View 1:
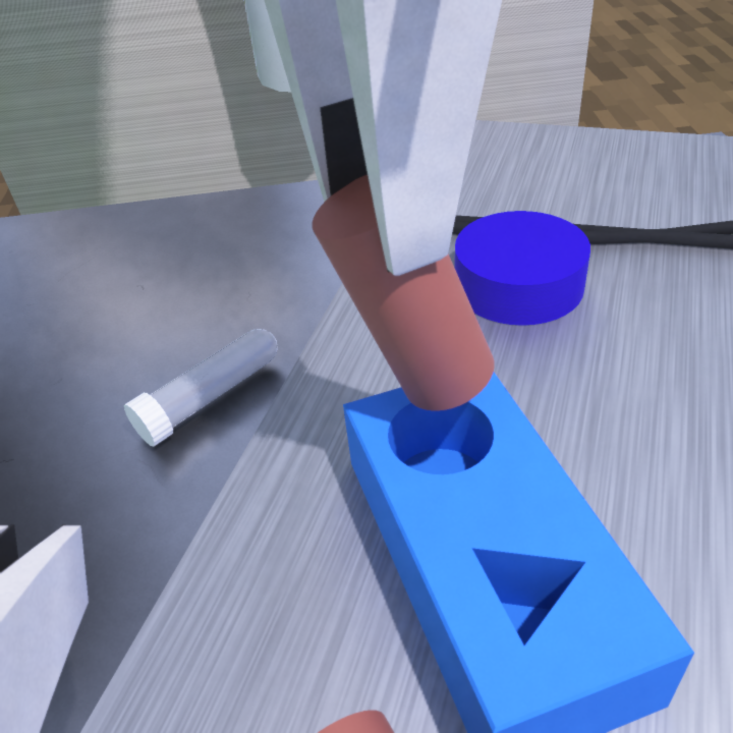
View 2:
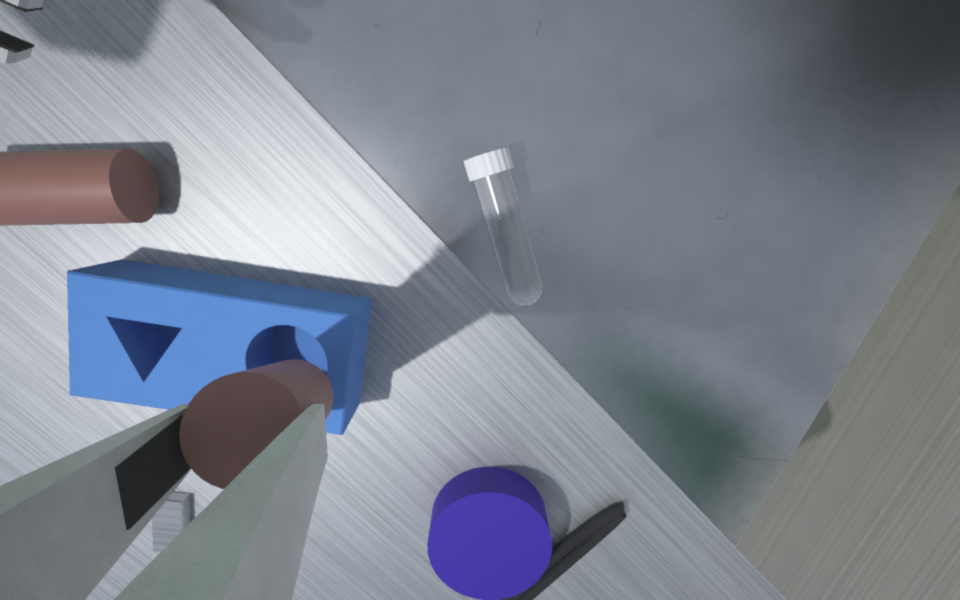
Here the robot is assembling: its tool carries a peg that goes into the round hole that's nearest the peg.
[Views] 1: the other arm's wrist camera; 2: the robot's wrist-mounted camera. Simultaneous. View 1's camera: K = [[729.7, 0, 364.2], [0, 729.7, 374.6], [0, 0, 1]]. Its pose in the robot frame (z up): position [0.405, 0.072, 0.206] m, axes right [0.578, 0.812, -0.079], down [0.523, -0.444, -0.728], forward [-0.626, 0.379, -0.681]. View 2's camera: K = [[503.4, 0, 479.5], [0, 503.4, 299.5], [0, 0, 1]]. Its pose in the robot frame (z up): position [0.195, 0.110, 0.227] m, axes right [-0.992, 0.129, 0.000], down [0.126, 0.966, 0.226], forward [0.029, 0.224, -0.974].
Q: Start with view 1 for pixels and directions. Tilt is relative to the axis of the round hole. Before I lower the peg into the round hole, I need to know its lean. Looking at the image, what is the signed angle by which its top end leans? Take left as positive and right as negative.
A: 19.6°
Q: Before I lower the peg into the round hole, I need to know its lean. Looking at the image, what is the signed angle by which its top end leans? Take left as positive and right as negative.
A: 19.6°
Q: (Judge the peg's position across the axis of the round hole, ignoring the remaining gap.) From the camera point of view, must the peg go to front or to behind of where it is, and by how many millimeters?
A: To front, 10.8 mm
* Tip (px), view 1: (448, 374)
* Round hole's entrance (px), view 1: (440, 433)
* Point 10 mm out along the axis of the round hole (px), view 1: (440, 411)
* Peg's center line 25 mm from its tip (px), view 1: (419, 317)
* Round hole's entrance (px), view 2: (286, 364)
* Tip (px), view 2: (293, 398)
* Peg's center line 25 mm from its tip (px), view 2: (278, 407)
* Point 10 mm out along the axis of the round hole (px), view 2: (276, 373)
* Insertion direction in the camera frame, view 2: [0.00, -0.23, 0.97]
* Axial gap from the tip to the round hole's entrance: 15.5 mm
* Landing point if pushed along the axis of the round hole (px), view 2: (306, 382)
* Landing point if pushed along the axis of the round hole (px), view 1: (448, 409)
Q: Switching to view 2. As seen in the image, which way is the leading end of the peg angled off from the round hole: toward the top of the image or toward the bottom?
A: bottom
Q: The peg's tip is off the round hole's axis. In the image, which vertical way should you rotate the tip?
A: Up
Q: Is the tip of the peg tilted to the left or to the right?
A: The tip is tilted to the left.
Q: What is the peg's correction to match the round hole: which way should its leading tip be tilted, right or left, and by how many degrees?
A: Right, 9.9 degrees
